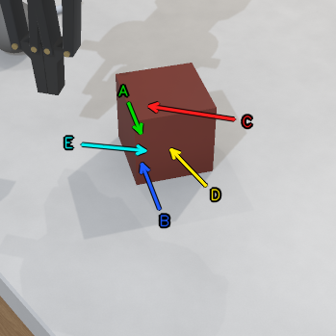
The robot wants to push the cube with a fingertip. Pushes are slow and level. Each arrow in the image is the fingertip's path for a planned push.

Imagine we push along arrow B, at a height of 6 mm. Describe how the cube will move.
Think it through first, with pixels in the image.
The push goes from [159, 208] to [142, 164].
In the image, it goes mostly up.
The center of mass is at [164, 122]. Projected to the push's height, it's at [164, 147].
The push's line passes left of the center of mass.
Pushing up, left of the center of mass, turns it clockwise.
Answer: It slides, and turns clockwise by about 30° (seen from above).
